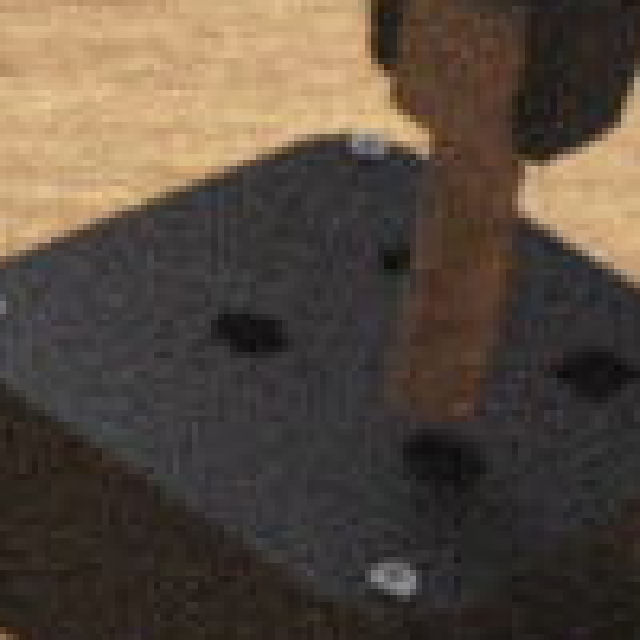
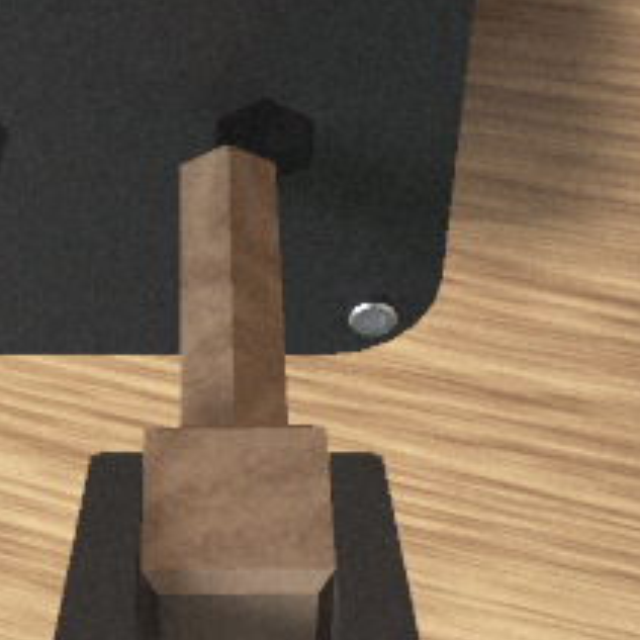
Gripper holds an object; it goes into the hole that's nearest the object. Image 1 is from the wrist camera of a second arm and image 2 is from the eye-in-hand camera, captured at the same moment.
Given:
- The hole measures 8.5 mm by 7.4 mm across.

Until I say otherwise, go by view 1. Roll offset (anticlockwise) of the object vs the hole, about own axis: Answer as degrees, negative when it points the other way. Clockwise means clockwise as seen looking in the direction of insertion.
0.0
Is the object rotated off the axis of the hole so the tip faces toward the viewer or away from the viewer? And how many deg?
1.8 degrees away
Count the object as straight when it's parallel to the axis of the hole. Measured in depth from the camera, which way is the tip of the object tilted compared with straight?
Away from the camera
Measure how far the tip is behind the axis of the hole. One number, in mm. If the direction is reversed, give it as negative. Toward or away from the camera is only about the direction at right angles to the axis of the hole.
1.5
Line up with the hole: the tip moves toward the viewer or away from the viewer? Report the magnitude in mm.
1.5 mm toward
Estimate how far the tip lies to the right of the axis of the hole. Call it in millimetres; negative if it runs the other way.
-2.3
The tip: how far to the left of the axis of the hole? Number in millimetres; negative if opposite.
2.3
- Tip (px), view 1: x=429, y=398
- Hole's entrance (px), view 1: x=445, y=458
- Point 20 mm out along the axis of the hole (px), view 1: x=484, y=260
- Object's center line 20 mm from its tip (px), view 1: x=469, y=198
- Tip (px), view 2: x=228, y=184
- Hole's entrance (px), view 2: x=265, y=142
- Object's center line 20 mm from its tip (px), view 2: x=233, y=394
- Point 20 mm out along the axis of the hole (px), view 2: x=267, y=338
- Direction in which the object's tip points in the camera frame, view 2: [-0.02, -0.74, 0.68]
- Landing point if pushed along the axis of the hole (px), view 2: x=228, y=142
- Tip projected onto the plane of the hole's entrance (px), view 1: x=421, y=442
